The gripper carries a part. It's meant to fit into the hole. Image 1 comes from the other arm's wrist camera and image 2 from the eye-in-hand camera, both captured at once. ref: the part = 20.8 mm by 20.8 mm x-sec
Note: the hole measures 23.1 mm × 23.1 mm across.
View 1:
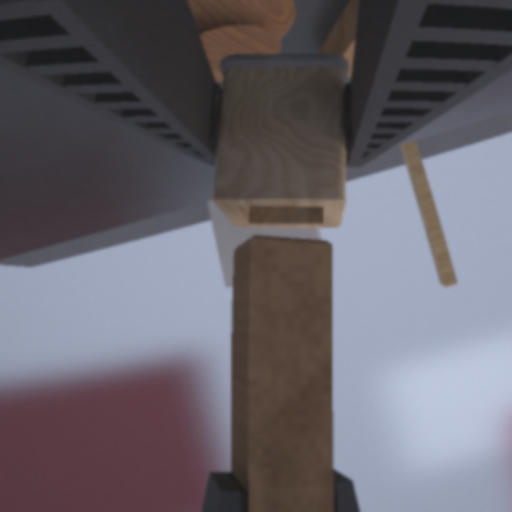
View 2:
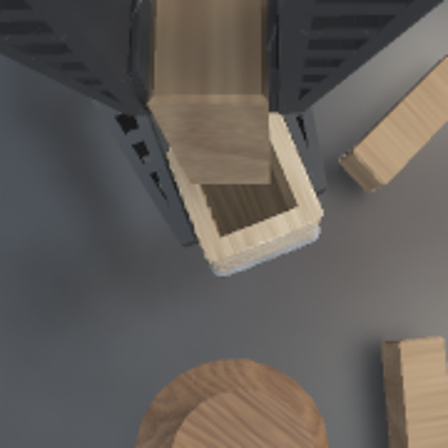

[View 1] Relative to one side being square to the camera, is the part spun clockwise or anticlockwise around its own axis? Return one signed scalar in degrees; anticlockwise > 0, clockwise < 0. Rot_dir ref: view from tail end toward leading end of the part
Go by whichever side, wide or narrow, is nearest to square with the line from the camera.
-17

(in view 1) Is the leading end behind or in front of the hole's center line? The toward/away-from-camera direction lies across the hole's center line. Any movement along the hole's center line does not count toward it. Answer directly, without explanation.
in front

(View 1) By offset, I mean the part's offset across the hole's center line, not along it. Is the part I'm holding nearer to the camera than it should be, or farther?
It's nearer than it should be.

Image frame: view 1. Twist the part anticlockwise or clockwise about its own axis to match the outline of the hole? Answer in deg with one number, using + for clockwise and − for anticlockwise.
-21

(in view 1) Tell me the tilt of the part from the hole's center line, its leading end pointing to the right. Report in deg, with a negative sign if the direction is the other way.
0
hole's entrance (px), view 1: [282, 215]
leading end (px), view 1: [280, 243]
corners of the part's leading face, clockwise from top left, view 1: [239, 245], [254, 234], [326, 239], [302, 250]
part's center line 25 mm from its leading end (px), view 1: [279, 338]
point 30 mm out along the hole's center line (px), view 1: [281, 321]
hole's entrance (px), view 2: [243, 183]
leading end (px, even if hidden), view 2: [230, 146]
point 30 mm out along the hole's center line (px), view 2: [239, 161]
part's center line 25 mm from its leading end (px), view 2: [225, 122]
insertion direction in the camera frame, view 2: [-0.03, 0.33, 0.94]
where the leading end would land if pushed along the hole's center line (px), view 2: [232, 154]
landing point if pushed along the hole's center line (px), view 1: [281, 208]

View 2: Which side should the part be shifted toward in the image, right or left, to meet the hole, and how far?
Right, 3.2 mm

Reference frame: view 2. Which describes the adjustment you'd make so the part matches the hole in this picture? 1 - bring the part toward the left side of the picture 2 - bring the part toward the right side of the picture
2
